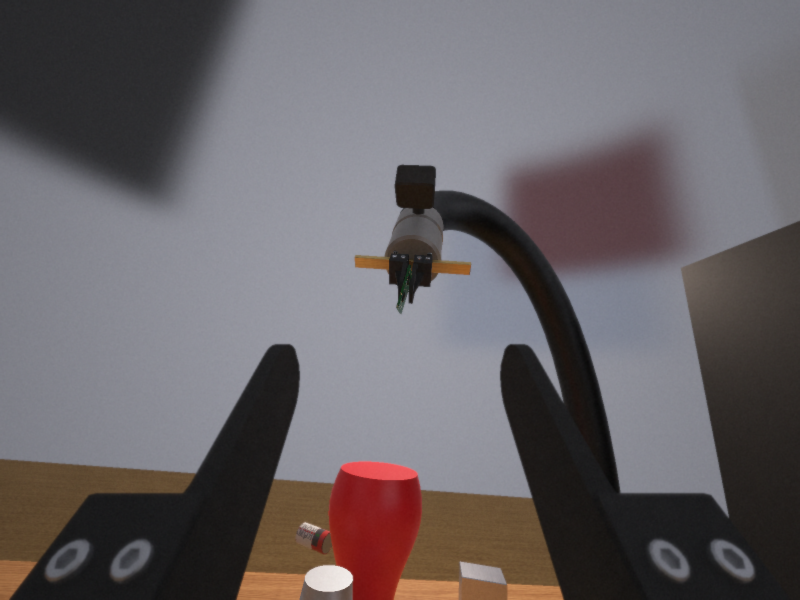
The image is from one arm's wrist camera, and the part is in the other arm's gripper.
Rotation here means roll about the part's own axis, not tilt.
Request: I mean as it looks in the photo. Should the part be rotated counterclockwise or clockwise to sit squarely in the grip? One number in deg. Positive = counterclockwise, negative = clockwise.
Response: +12
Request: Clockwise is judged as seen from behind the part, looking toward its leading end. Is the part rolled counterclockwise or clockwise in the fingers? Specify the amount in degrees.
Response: counterclockwise, 12°
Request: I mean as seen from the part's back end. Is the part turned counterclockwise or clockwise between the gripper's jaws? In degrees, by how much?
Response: counterclockwise, 12°
